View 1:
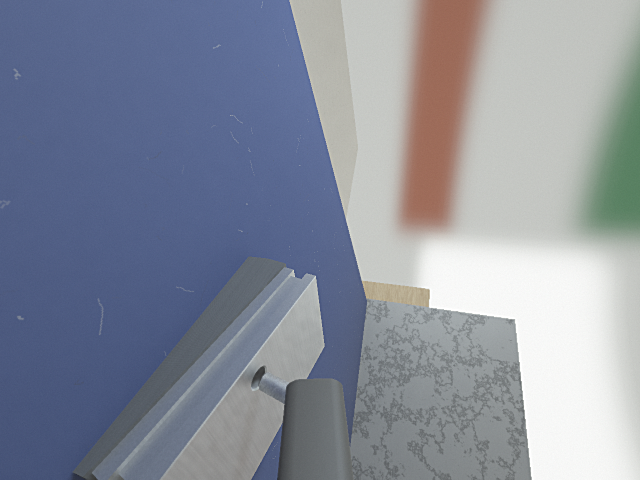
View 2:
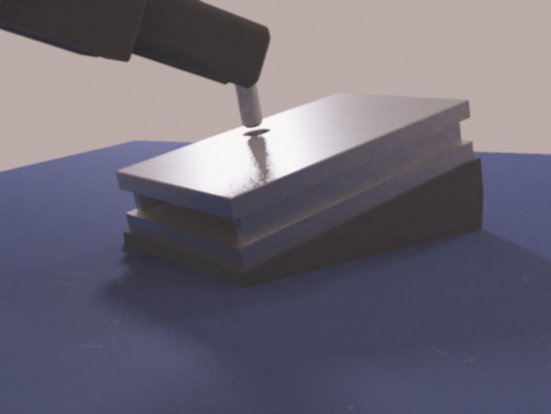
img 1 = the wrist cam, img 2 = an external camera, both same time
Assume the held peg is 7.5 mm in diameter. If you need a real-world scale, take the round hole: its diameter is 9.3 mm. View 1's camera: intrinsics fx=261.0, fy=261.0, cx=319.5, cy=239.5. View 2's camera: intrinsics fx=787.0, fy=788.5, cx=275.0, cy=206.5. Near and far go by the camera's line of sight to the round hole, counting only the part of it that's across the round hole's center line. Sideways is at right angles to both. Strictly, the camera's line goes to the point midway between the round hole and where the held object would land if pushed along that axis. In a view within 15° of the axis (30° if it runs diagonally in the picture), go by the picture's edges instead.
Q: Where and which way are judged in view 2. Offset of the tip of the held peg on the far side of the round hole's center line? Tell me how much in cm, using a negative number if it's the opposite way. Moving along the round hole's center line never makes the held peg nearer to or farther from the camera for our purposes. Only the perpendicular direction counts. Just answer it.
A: +0.04

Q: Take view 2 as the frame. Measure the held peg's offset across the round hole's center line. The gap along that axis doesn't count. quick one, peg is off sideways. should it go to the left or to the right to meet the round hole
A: to the right

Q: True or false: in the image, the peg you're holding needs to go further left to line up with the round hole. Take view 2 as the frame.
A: False

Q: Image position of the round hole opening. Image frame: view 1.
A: (259, 378)

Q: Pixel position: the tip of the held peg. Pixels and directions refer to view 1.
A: (262, 380)

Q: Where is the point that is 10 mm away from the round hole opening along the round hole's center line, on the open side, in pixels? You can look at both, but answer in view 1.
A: (278, 388)

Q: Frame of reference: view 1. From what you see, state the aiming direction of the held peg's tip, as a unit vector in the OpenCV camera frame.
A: [-0.88, -0.20, 0.43]

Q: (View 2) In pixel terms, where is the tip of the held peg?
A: (253, 126)

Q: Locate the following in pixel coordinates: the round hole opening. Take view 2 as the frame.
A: (256, 132)

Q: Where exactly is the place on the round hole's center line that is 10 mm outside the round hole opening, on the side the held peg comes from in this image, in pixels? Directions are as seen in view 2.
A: (251, 104)

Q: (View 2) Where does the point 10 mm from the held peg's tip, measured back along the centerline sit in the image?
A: (248, 98)

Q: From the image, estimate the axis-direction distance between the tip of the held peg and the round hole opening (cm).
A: 0.22 cm

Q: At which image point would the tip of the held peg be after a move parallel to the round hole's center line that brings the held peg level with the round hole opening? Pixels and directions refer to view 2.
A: (254, 132)

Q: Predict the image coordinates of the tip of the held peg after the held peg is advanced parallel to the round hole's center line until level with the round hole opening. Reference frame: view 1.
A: (258, 377)
